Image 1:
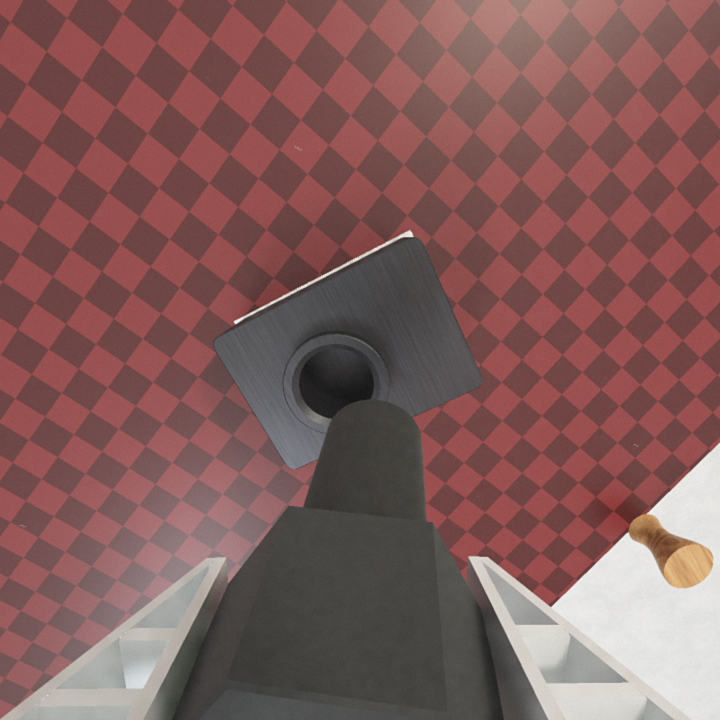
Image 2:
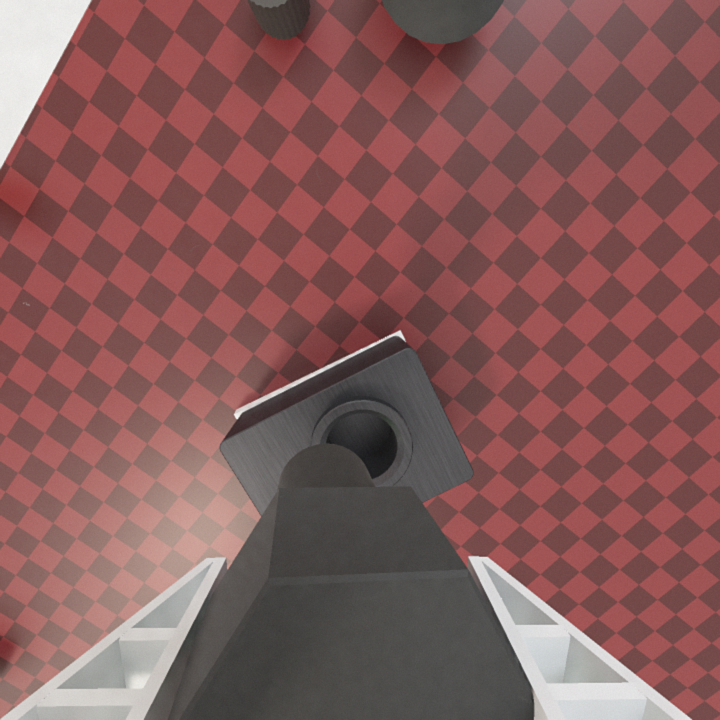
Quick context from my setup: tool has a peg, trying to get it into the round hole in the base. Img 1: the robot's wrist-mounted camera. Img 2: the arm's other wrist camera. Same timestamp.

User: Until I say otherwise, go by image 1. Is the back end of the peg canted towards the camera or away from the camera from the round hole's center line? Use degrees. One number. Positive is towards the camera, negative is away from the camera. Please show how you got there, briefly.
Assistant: Tip at (373,441)
50 mm back along its center line: (348,640)
If it were straight, that would be at (380,612)
The difference has a component of 33.1 px away from the camera
At about 5.49 px/mm, that's 33.1 / 5.49 = 6.0 mm
Its back end leans asin(6.0 / 50) = 7° that way, so its tip points towards the camera
So: -7

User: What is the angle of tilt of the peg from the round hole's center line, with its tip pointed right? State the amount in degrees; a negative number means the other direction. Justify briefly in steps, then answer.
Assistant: Tip at (373,441)
50 mm back along its center line: (348,640)
If it were straight, that would be at (380,612)
The difference has a component of 27.9 px left
At about 7.08 px/mm, that's 27.9 / 7.08 = 3.9 mm
Its back end leans asin(3.9 / 50) = 4° that way, so its tip points right
So: 4

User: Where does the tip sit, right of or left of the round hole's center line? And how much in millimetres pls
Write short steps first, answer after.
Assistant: Tip at (373,441), round hole at (336,386)
Gap along the axis ≈ 31.3 mm
Pushed straight in, it lands at (371,396)
Its miss has a component of 36.4 px right
Scale that way ≈ 3.08 px/mm
Offset = 36.4 / 3.08 = 11.8 mm
So: 11.8 mm right

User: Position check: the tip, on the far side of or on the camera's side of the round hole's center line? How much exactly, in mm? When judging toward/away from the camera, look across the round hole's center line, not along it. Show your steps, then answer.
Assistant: Image 1: tip at (373,441), round hole at (336,386)
Image 2: tip at (324,489), round hole at (362,450)
Let g be the gap along the axis, d the offset away from image 1's camera, and s the offset to the right in image 1
s ≈ 11.8 mm
In image 1 it looks 11.8 mm out along the axis: 0.35 g + 0.93 d - 0.12 s = 11.8
In image 2 it looks 8.4 mm out along the axis: 0.4 g - 0.89 d - 0.2 s = 8.4
Solving: g = 31.8 mm, d = 2.2 mm
So: 2.2 mm to the far side
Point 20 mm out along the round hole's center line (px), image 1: (331,411)
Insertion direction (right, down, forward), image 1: [0.01, -0.29, 0.96]
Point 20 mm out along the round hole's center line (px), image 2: (366,478)
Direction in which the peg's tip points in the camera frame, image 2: [-0.14, -0.08, 0.99]
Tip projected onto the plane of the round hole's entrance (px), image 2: (327,442)

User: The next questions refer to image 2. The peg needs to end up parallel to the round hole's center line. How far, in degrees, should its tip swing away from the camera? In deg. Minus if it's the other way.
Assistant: -6
